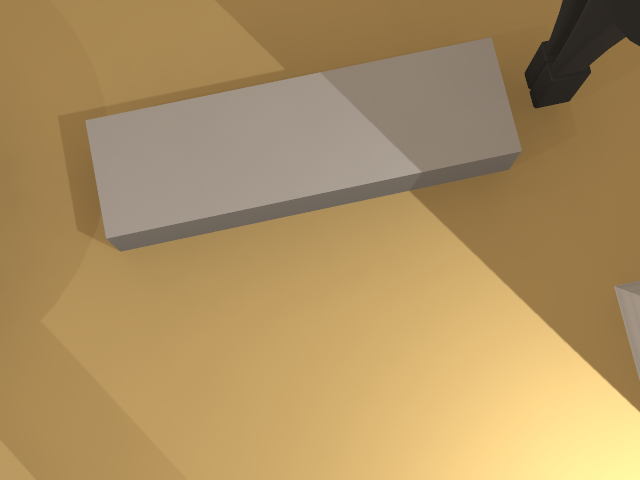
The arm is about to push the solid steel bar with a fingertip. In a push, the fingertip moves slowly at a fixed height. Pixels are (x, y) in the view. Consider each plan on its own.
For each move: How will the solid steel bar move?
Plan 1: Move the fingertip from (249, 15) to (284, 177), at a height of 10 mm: It slides, and turns counterclockwise by about 20° (seen from above).
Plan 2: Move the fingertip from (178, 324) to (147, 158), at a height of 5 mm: It slides, and turns clockwise by about 25° (seen from above).
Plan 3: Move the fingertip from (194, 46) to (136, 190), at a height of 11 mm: It slides, and turns counterclockwise by about 20° (seen from above).
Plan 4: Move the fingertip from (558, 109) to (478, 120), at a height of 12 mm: It slides along with almost no turn.
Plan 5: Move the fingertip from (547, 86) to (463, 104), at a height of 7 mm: It slides along with almost no turn.
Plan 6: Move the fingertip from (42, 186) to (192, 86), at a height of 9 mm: It slides, and turns clockwise by about 15° (seen from above).
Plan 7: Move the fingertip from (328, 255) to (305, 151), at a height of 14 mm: It slides along with almost no turn.
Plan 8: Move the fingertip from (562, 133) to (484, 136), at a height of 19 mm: It slides along with almost no turn.
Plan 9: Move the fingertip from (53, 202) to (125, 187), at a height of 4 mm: It slides along with almost no turn.
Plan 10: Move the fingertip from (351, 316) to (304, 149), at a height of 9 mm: It slides along with almost no turn.
